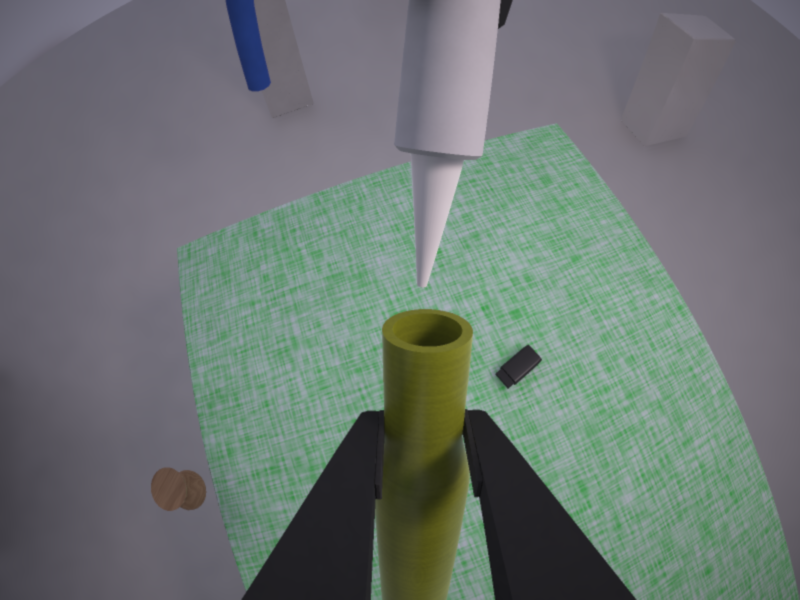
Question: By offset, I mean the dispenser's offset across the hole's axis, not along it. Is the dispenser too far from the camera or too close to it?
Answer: Too far from the camera, by 1 mm.
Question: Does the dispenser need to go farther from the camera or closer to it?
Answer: Closer to the camera, by 1 mm.
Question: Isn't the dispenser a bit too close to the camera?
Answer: No
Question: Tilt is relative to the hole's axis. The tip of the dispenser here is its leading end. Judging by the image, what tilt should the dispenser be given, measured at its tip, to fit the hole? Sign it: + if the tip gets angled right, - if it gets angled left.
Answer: 6°
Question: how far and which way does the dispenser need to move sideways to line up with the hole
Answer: 2 mm right
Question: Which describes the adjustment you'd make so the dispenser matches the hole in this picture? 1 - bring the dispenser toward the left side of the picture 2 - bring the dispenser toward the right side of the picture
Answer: 2
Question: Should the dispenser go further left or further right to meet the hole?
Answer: right
